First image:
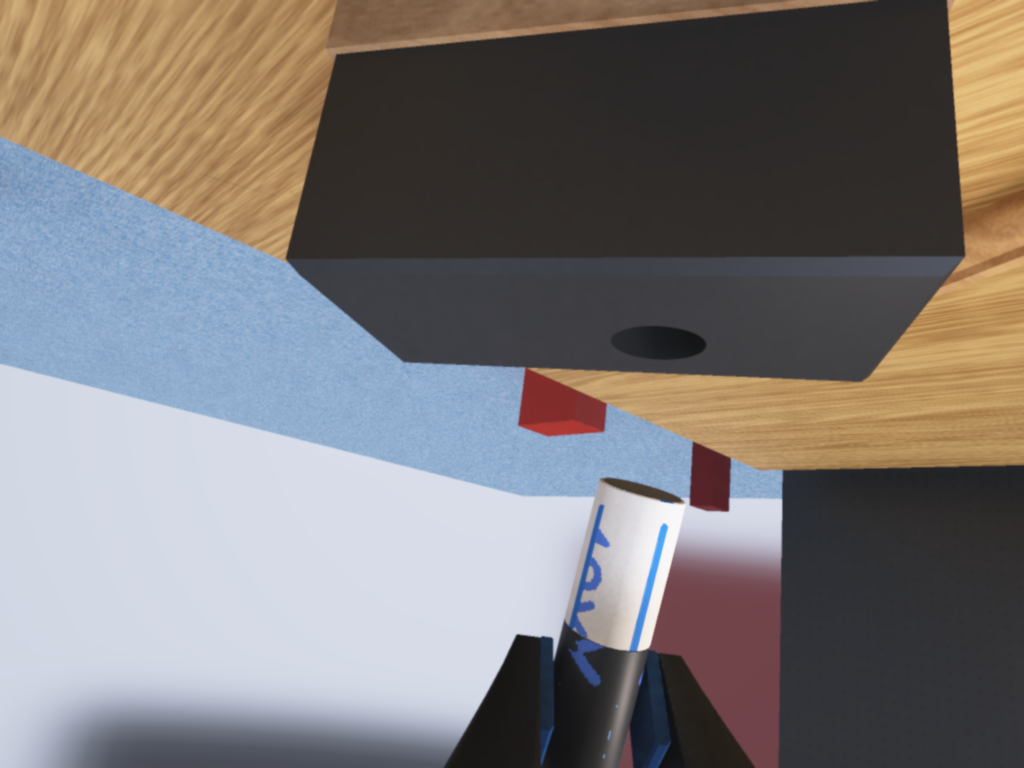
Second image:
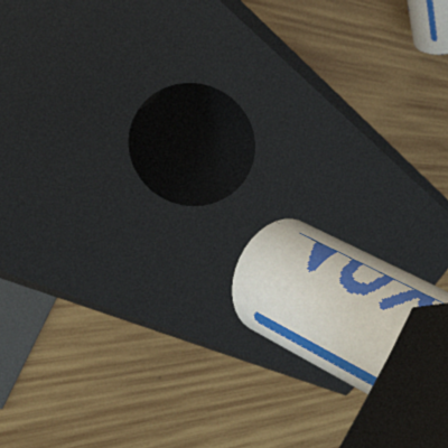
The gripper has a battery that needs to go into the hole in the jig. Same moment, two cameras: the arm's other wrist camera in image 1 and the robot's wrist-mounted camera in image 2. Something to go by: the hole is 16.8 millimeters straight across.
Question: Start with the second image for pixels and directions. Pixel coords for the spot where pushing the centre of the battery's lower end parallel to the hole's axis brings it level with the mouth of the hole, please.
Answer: [185, 171]

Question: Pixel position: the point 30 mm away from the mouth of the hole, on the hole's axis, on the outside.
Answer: [305, 265]

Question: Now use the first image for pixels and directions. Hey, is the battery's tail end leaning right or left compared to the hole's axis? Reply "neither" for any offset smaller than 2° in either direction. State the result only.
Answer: left

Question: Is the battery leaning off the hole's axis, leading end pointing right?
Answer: yes

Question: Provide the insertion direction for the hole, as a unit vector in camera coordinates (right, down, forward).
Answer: [0.13, -0.95, 0.28]

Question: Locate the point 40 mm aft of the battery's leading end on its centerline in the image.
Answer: [583, 723]

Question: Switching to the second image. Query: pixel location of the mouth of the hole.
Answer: [195, 148]

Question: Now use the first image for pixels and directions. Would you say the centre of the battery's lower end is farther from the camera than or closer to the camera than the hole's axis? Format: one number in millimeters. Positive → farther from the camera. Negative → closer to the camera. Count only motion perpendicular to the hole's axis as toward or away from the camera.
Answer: -3.5

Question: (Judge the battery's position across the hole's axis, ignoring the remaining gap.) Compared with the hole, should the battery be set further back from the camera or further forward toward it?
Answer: Further back

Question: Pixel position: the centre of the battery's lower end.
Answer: [642, 488]

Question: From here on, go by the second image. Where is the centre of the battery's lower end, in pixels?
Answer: [278, 276]

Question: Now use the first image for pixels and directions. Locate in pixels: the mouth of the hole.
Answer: [657, 343]

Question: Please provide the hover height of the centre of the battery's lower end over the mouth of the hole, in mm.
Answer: 26.7 mm

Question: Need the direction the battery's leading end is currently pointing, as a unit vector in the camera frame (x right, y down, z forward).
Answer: [0.24, -0.97, -0.02]

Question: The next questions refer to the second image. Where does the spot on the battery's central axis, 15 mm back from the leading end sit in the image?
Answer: [375, 327]

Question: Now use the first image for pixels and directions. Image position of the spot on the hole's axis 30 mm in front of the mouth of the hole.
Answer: [646, 512]

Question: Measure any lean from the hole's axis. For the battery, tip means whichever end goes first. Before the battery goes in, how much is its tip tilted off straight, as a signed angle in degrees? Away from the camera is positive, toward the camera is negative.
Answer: -16°

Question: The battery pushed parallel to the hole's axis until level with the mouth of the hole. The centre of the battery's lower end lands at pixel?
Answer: [653, 336]

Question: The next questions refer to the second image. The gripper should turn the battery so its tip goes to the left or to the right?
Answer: So the tip goes to the right.

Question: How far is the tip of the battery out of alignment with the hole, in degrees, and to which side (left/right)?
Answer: 17 degrees, left
